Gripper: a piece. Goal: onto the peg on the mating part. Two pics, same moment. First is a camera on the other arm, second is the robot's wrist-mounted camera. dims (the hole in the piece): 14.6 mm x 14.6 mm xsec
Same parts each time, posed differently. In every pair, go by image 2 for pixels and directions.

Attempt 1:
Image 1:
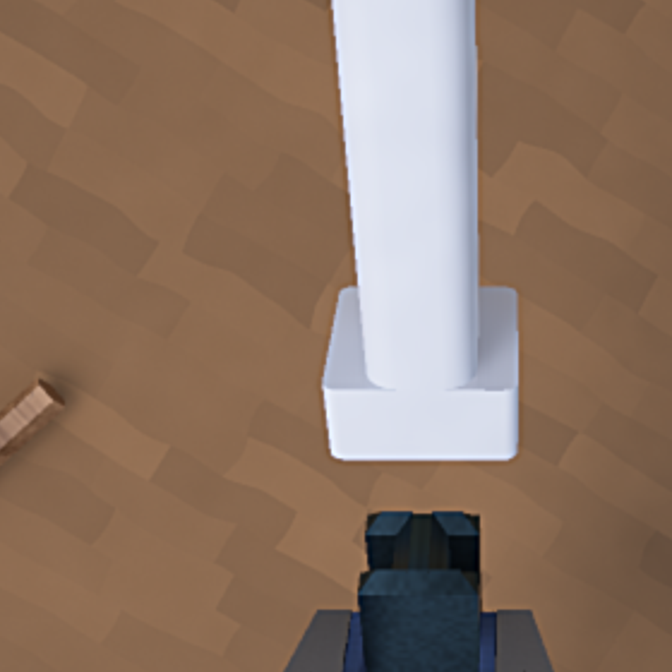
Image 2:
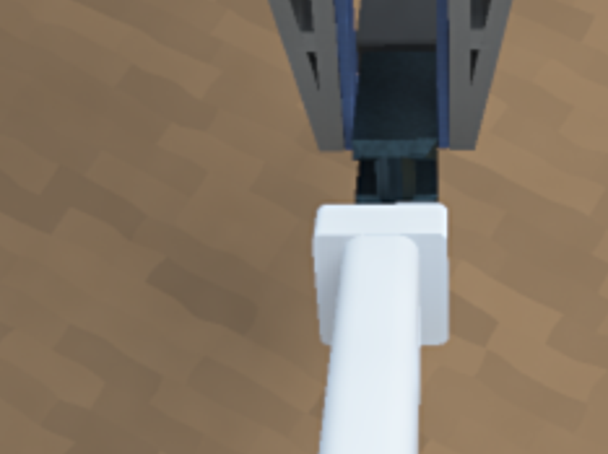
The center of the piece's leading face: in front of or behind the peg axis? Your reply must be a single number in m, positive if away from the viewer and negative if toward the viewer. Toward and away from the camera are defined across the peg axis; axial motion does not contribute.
0.0041
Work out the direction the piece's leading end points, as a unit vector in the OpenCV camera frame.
[0.01, -0.62, 0.79]
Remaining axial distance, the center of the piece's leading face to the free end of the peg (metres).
0.0161 m

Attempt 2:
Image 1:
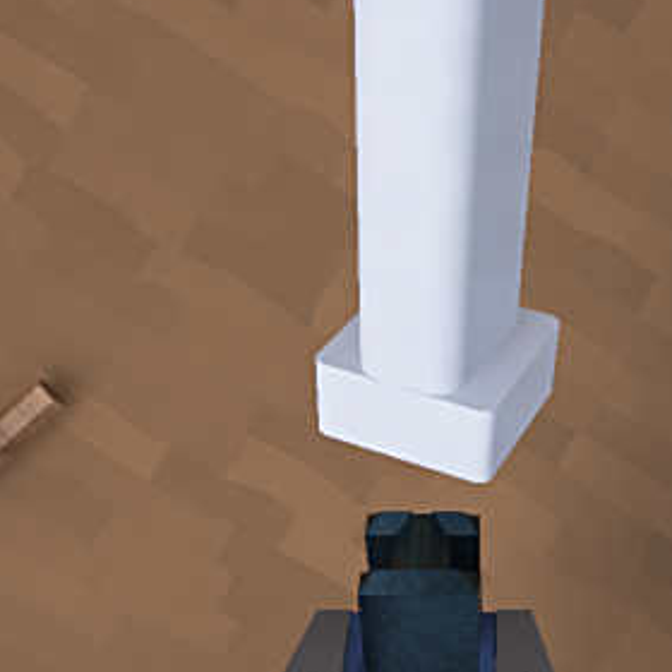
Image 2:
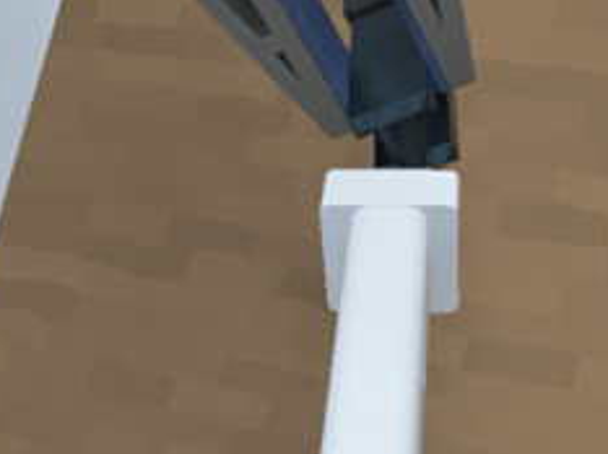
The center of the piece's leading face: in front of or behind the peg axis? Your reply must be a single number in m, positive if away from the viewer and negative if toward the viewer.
0.0027
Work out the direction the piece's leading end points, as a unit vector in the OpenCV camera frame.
[0.03, -0.70, 0.71]
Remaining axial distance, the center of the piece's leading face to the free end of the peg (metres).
0.0171 m

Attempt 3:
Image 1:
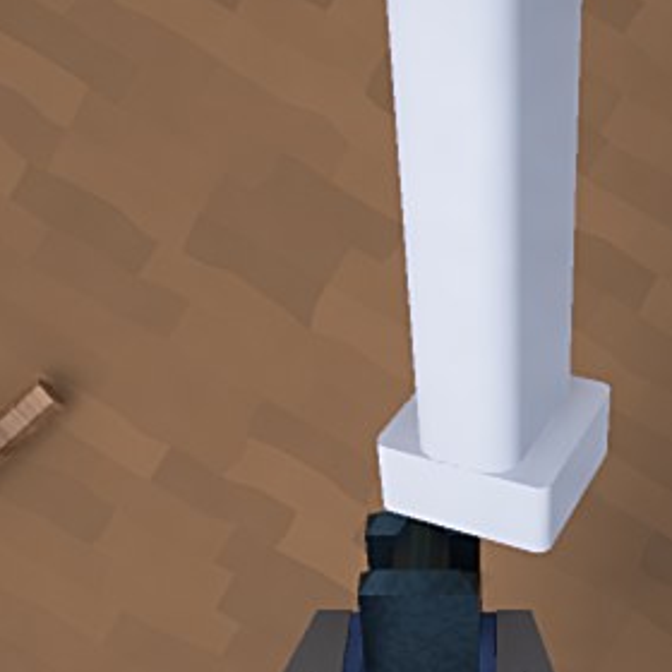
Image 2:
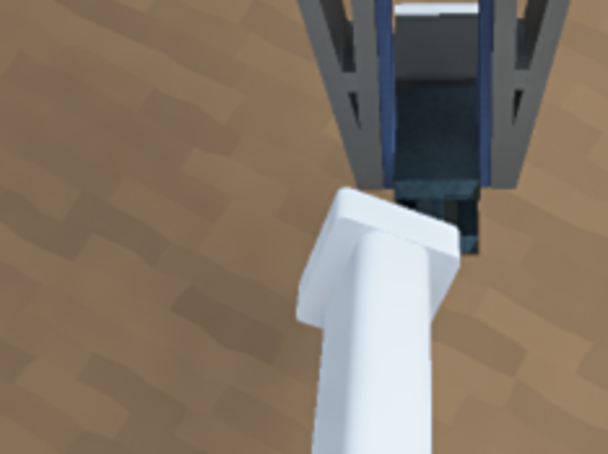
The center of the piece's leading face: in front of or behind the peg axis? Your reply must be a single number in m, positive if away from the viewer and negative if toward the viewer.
0.0008
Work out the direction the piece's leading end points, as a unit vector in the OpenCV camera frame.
[-0.01, -0.62, 0.78]
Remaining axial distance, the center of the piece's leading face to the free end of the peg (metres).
0.0090 m

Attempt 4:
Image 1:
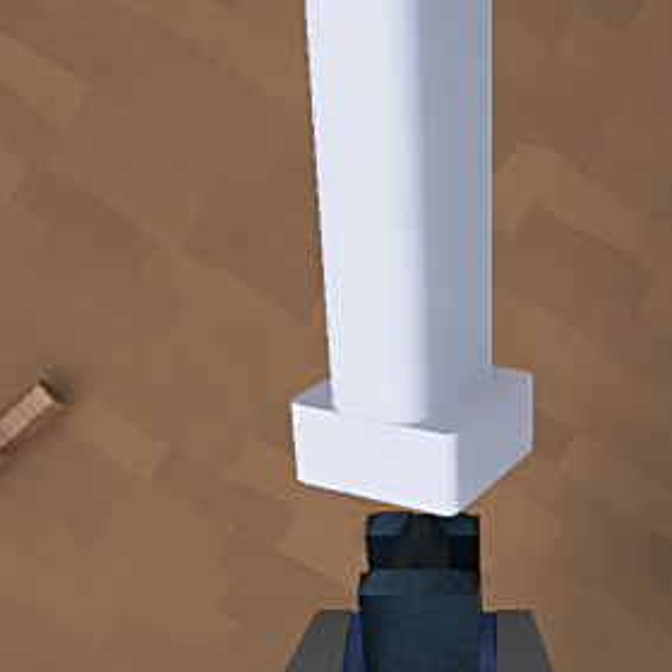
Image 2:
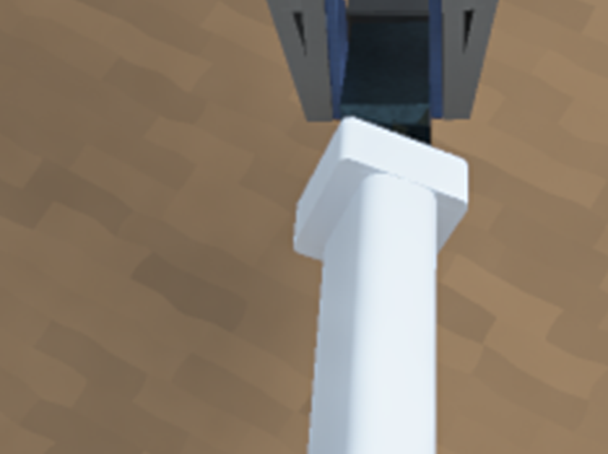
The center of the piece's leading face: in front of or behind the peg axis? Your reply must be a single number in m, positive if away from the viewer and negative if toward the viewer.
-0.0003
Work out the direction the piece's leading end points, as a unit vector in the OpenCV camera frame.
[0.00, -0.78, 0.63]
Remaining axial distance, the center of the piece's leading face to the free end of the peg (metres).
0.0115 m
